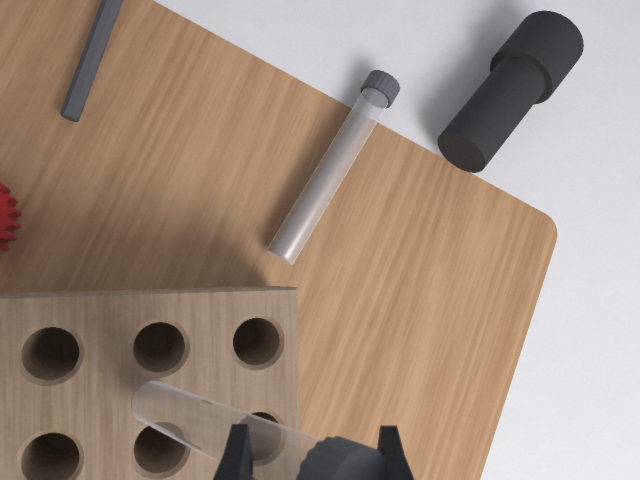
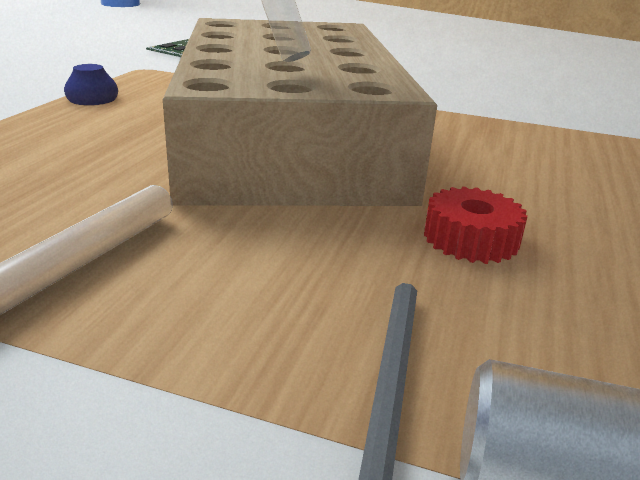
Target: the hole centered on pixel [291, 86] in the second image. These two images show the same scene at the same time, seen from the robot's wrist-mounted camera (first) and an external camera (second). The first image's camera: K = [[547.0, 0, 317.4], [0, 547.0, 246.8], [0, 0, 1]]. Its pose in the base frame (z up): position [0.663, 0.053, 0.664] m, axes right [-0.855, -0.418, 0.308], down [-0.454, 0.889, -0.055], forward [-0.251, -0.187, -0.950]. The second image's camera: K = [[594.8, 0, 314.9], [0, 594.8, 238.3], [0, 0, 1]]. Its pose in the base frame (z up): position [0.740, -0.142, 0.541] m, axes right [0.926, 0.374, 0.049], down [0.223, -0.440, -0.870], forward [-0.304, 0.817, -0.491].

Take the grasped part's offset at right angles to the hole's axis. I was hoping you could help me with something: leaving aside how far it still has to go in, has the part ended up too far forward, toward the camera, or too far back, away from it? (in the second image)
back
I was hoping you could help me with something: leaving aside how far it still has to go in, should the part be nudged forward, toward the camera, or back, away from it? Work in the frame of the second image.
forward
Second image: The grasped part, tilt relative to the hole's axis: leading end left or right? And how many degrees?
right, 21°
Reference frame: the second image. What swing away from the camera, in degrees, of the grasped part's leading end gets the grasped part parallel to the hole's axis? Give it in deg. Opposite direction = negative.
-1
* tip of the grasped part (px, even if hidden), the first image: [150, 401]
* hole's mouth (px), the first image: [159, 347]
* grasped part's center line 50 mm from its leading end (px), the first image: [233, 437]
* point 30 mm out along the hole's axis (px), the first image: [163, 360]
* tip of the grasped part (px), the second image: [297, 56]
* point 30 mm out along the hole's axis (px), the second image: [293, 4]
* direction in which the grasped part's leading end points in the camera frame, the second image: [0.31, 0.81, 0.49]
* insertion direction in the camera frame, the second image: [-0.05, 0.87, 0.49]
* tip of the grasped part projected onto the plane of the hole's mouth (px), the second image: [296, 76]
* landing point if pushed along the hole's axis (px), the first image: [149, 395]
